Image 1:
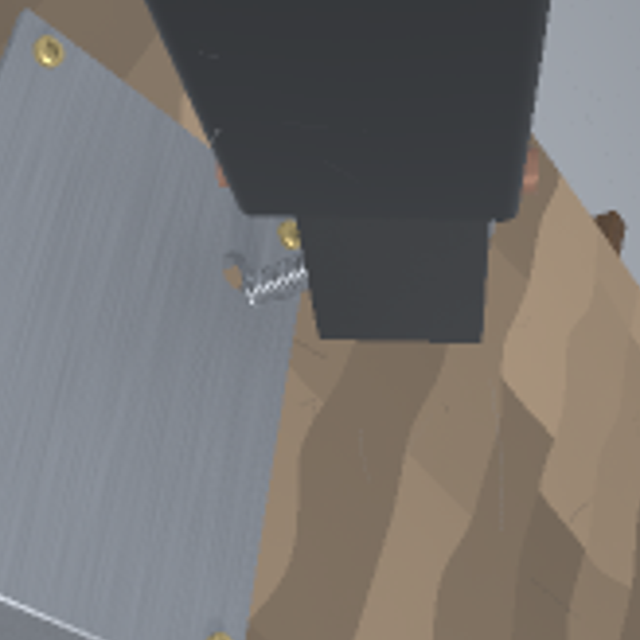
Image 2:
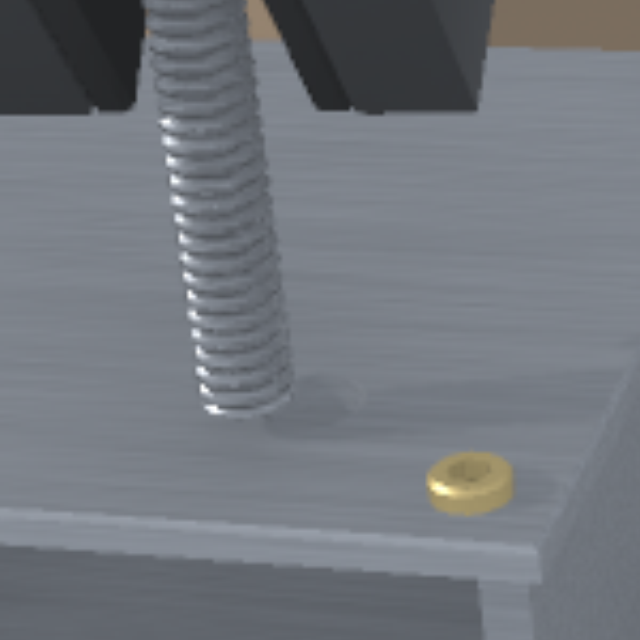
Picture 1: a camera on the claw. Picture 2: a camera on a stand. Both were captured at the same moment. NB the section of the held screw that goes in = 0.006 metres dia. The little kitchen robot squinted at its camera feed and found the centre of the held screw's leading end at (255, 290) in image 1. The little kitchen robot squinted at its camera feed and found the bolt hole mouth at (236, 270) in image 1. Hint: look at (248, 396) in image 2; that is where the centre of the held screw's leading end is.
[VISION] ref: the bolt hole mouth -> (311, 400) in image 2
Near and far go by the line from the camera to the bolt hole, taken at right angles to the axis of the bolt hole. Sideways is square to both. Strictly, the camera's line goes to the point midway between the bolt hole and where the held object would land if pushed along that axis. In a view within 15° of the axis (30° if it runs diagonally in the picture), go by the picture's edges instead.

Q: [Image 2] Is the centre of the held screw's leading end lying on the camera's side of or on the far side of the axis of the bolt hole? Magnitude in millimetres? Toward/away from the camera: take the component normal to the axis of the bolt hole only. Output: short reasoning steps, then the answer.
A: Image 2: leading end at (248, 396), bolt hole at (311, 400)
Image 1: leading end at (255, 290), bolt hole at (236, 270)
Let g be the gap along the axis, d the offset away from image 2's camera, and s the offset to the right in image 2
s ≈ -3.7 mm
In image 2 it looks 0.7 mm out along the axis: 0.88 g + 0.48 d = 0.7
In image 1 it looks 1.5 mm out along the axis: 0.76 g - 0.59 d + 0.27 s = 1.5
Solving: g = 1.8 mm, d = -1.9 mm
Final answer: Camera's side, 1.9 mm
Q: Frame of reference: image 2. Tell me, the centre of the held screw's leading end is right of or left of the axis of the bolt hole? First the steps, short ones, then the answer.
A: Leading end at (248, 396), bolt hole at (311, 400)
Gap along the axis ≈ 1.8 mm
Pushed straight in, it lands at (251, 423)
Its miss has a component of 62.1 px left
Scale that way ≈ 16.82 px/mm
Offset = 62.1 / 16.82 = 3.7 mm
Final answer: Left
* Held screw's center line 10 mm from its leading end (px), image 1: (302, 271)
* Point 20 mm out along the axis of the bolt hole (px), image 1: (332, 230)
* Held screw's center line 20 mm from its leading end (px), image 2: (206, 91)
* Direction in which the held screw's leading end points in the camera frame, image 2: [0.13, 0.86, 0.50]
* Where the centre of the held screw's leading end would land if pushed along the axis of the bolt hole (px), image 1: (247, 294)
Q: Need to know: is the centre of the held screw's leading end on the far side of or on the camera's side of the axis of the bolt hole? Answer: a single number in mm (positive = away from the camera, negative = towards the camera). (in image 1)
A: 0.2
